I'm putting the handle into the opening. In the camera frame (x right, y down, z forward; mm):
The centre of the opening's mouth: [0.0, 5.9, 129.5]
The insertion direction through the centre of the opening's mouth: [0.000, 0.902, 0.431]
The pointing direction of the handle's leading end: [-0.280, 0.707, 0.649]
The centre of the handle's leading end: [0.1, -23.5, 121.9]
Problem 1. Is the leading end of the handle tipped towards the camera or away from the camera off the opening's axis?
away
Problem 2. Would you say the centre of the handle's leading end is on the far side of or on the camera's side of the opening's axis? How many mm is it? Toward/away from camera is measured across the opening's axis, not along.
5.8 mm to the far side
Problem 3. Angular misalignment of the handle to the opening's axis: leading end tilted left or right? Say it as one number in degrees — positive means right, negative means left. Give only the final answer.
-16
